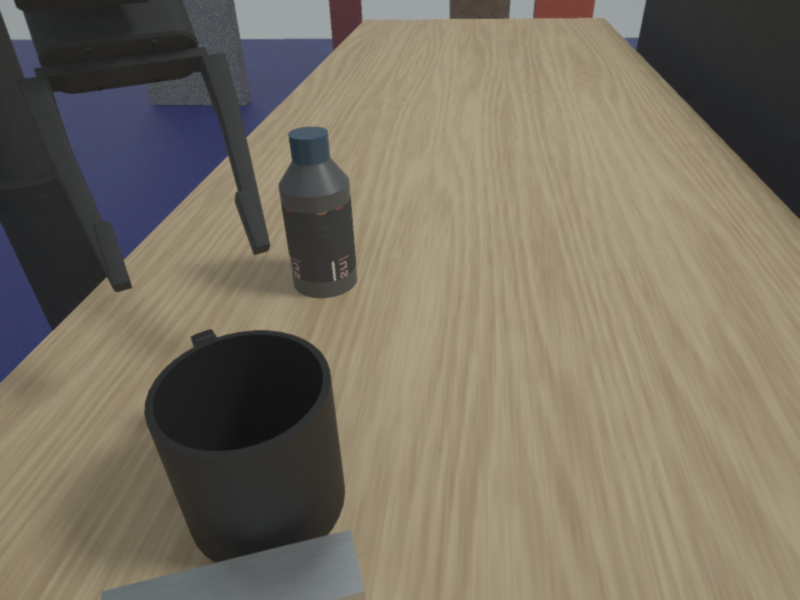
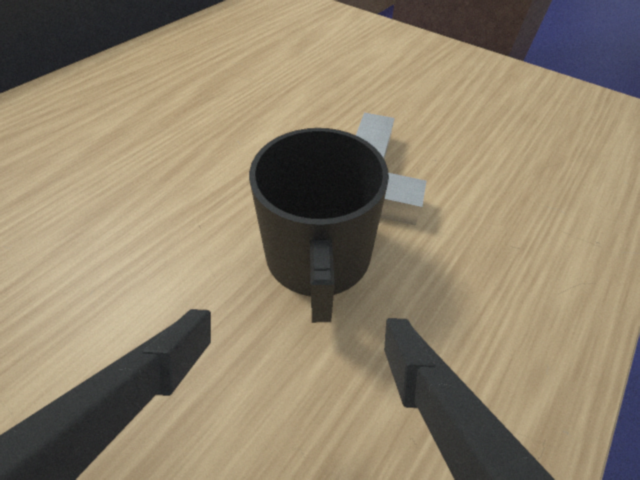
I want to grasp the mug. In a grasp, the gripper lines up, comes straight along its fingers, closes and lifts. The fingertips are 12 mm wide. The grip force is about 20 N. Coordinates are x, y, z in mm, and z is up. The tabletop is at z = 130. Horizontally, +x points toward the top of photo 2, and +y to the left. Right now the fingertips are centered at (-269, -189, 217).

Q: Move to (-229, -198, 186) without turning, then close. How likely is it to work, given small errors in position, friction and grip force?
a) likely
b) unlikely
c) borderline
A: a

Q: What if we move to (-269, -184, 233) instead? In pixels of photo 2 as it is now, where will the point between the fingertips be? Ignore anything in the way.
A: (282, 313)

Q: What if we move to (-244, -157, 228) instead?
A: (223, 263)
